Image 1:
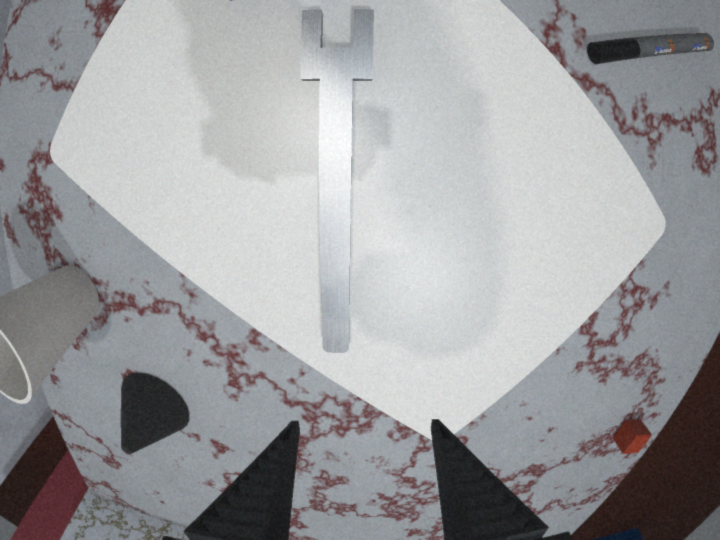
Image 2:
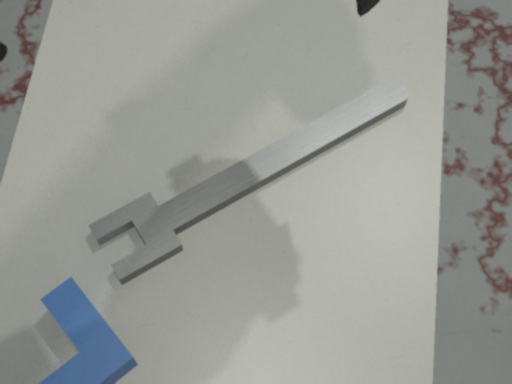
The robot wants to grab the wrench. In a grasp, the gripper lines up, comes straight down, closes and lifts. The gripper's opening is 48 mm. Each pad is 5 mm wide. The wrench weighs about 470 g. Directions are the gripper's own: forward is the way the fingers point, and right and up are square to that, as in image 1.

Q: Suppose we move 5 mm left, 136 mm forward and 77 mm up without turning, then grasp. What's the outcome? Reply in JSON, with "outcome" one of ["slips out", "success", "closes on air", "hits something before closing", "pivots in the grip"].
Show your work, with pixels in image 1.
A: Open fingertips: (315, 163) and (392, 161)
Their height above the table: 8 mm
Way in: clear.
The fingers overlap it by 3 mm from their tips.
Width at the pads: 19 mm
Once gripped, the pads press on it about 5° from head-on.
Weight: about 470 g
Center of mass: (335, 176), 9 mm horizontally from the middle of where it's gripped
The pads can hold that.
Answer: {"outcome": "success"}
